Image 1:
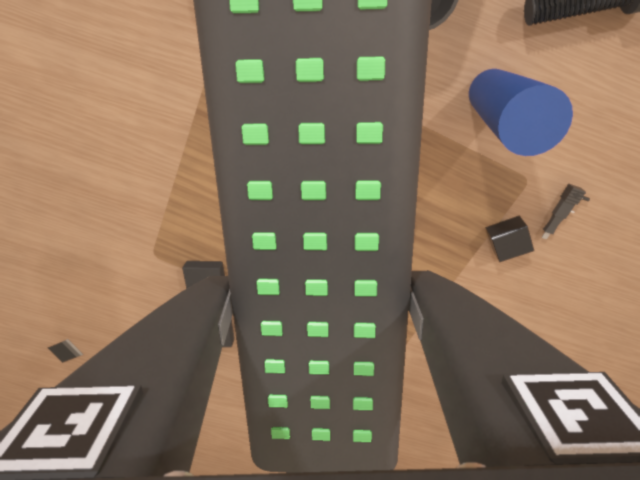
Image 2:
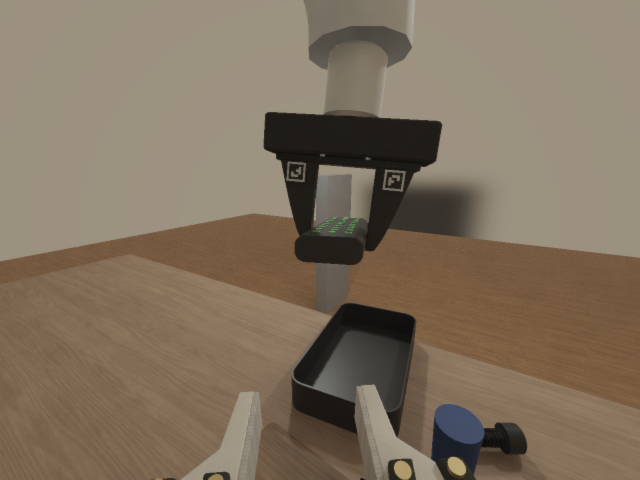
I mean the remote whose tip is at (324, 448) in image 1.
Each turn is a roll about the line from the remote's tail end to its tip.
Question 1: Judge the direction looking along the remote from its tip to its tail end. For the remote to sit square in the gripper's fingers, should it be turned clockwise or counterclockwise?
clockwise

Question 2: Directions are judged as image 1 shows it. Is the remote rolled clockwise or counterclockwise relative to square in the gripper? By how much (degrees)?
clockwise, 5°
